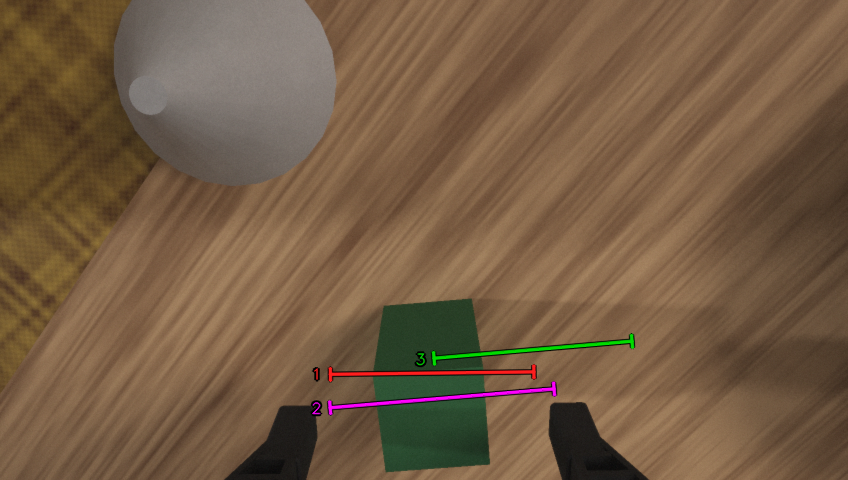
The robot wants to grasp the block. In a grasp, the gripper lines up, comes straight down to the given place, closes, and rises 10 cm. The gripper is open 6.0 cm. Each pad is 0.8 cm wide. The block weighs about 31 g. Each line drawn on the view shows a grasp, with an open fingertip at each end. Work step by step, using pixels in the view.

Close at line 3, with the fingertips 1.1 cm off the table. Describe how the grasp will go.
Open fingertips: (434, 358) and (631, 341)
Way in: a finger hits the block at (427, 400).
Answer: A finger hits the block on the way in.
